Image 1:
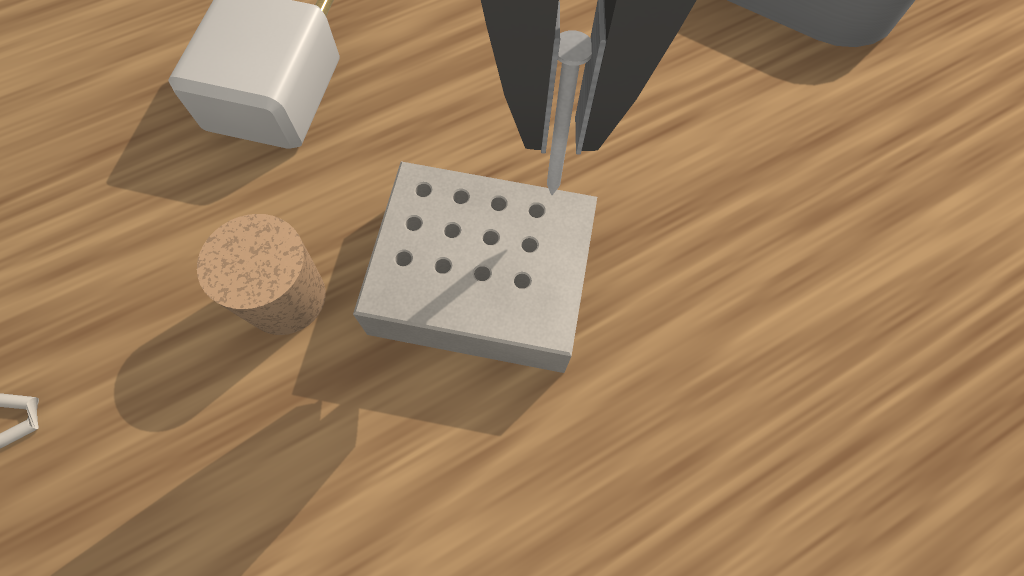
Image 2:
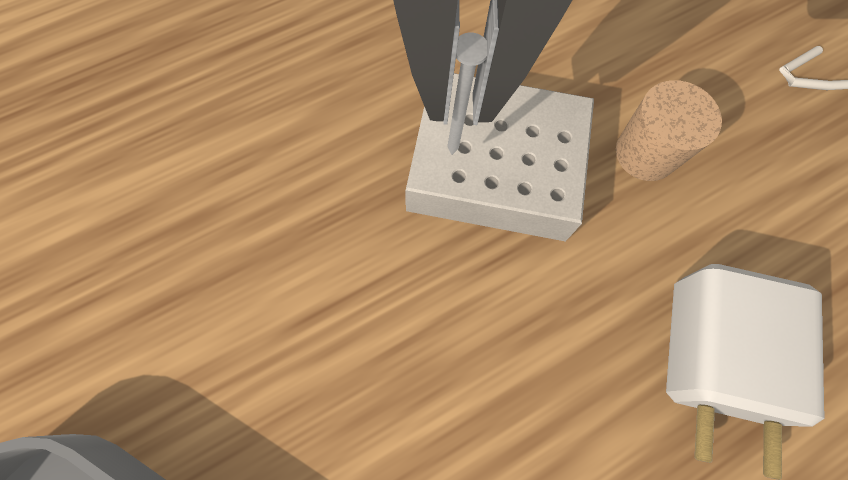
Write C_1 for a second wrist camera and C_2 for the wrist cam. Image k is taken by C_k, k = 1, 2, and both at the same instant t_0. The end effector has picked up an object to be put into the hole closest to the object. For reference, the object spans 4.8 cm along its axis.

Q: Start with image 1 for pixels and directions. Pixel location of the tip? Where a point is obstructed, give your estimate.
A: (551, 194)
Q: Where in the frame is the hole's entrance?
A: (536, 210)
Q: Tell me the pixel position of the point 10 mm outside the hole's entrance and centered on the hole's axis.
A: (538, 190)
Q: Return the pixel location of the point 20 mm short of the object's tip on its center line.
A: (559, 145)
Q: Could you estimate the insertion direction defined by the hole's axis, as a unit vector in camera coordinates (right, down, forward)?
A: [-0.03, 0.37, 0.93]
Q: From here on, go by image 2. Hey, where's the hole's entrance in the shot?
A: (459, 175)
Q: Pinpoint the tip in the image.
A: (451, 154)
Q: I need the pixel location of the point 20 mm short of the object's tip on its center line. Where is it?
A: (458, 119)
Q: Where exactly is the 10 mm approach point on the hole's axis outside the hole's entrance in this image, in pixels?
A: (462, 161)
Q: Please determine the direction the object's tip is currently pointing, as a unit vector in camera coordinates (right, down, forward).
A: [-0.03, 0.29, 0.96]
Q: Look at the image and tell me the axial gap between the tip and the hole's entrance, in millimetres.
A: 11.1
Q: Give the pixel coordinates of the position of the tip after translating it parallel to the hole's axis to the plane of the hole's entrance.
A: (449, 171)
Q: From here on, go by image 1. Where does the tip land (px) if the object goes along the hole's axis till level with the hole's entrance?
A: (548, 215)
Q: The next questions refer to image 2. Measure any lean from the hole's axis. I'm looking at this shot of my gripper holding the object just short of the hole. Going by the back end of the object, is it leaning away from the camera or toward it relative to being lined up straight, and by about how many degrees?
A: Toward the camera, 2°
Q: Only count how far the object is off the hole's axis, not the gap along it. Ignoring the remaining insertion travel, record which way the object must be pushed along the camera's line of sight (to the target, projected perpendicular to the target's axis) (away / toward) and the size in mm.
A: Toward, 1.0 mm
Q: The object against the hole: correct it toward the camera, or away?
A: toward the camera
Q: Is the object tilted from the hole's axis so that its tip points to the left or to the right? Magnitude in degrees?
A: 0°
